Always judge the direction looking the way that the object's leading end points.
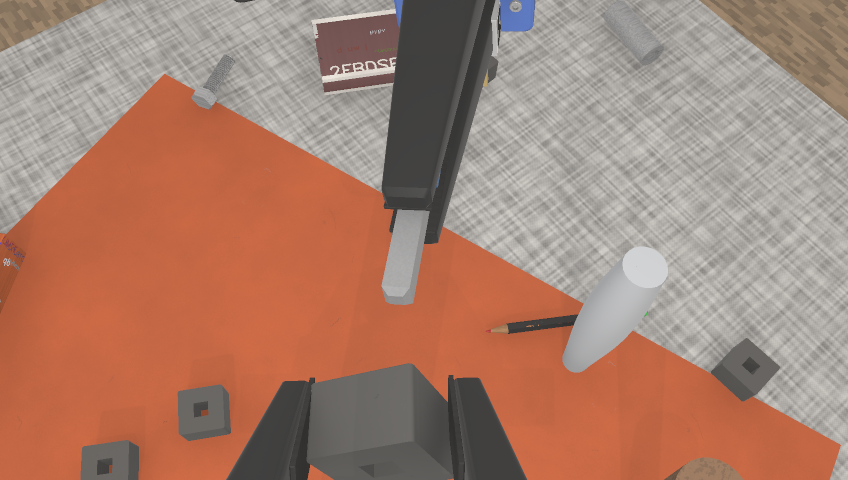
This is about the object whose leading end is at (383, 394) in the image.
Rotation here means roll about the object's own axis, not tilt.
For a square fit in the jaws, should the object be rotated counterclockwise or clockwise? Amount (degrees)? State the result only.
Clockwise, 22.5°

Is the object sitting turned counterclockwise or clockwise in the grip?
Counterclockwise
